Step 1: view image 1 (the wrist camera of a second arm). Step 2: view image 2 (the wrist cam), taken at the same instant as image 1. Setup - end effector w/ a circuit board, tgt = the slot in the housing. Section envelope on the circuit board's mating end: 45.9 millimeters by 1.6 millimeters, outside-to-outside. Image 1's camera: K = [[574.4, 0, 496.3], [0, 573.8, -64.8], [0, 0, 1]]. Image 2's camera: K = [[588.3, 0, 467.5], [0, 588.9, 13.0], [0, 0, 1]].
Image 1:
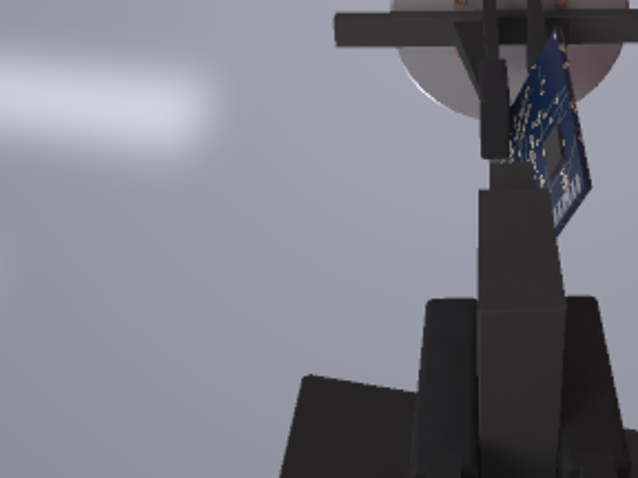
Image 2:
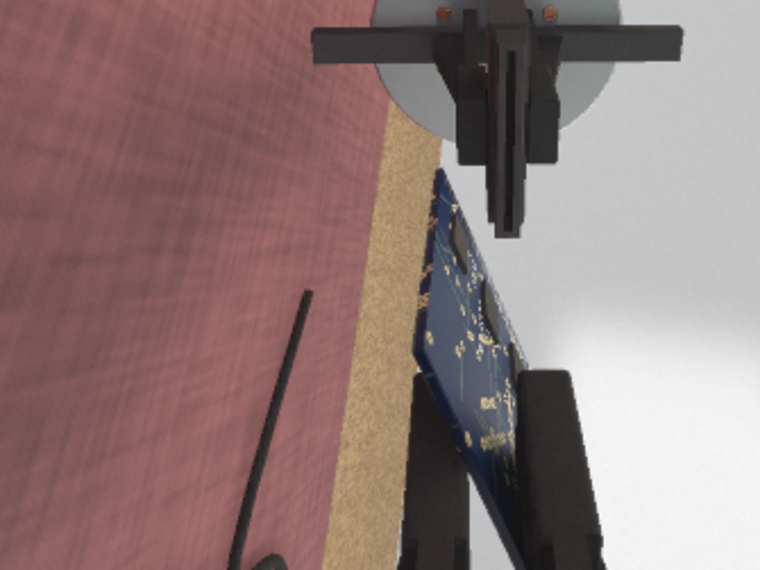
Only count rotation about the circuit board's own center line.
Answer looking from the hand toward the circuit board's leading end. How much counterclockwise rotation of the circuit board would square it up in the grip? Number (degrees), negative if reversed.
-21
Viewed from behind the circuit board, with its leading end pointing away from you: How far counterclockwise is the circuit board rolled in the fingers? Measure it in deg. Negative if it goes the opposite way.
+21
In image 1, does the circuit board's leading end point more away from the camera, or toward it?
toward
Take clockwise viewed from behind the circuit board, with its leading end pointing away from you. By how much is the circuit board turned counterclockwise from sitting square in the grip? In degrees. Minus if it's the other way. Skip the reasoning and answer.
+21
